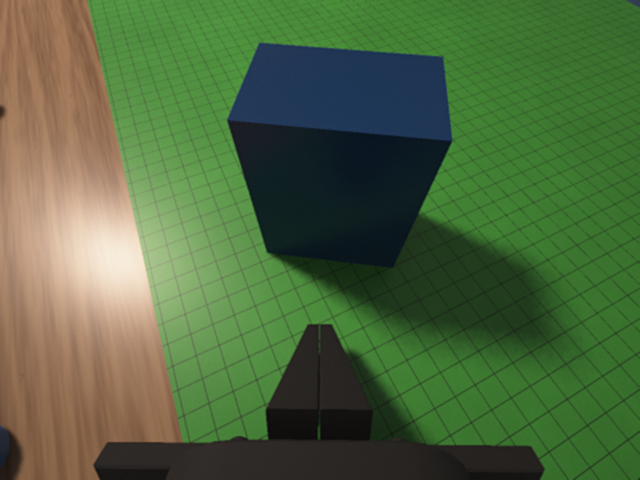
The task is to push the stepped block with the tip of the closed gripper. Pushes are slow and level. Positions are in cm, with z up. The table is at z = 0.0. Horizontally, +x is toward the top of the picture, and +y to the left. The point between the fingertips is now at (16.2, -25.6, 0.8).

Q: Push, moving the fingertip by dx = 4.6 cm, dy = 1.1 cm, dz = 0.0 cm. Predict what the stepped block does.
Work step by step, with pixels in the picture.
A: The push goes from (319, 336) to (296, 232).
In the picture, it goes mostly up.
The center of mass is at (340, 156). Projected to the push's height, it's at (338, 186).
The push's line passes left of the center of mass.
Pushing up, left of the center of mass, turns it clockwise.
Answer: It slides, and turns clockwise by about 5° (seen from above).
